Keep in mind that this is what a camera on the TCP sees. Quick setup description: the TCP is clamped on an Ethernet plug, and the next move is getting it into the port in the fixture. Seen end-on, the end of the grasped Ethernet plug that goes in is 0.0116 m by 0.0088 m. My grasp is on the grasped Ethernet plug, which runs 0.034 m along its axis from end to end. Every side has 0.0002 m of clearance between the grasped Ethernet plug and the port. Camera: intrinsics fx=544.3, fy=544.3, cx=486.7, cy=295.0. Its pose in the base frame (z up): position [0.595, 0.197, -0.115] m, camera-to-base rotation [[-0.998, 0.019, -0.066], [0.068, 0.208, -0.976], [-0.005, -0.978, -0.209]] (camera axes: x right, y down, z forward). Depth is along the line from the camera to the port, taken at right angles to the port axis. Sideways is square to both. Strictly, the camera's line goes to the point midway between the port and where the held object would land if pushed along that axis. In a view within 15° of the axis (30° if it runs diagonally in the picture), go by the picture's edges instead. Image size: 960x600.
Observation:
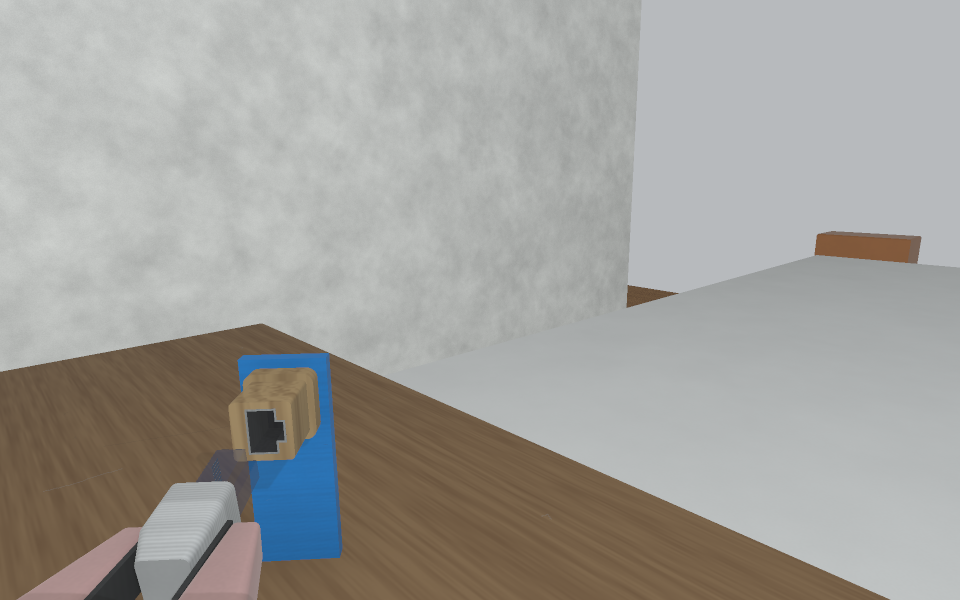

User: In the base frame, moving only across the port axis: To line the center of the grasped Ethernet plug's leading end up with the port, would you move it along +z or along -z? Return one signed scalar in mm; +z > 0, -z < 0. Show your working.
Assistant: Move right ≈ -0.1 mm, along [-0.79, 0.00, -0.61]
Move to the far side ≈ -2.0 mm, along [0.61, 0.00, -0.79]
z: -0.1 × -0.61 + -2.0 × -0.79 = 1.6 mm
So: 1.6

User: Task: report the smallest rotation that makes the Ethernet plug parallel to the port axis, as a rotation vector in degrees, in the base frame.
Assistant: [8, 0, 0]

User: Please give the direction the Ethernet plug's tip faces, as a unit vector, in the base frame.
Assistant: [0.00, -0.99, 0.14]

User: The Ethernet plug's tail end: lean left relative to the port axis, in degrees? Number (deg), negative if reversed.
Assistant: -5

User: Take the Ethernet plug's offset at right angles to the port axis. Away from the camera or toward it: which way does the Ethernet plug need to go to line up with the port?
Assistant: toward

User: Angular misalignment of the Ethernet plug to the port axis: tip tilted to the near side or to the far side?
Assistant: near side

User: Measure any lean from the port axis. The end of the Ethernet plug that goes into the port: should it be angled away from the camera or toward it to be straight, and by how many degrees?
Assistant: Away from the camera, 7°

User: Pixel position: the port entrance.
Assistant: [262, 431]

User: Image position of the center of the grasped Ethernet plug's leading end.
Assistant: [235, 468]

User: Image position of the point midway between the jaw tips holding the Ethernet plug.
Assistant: [196, 540]

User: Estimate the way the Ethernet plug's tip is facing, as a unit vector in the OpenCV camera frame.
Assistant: [-0.07, -0.35, 0.94]

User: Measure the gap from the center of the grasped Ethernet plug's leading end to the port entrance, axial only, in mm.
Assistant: 16.4 mm

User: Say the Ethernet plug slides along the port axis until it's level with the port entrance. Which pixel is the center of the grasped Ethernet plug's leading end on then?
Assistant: [258, 437]

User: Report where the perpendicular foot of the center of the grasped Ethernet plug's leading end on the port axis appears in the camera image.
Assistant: [239, 462]
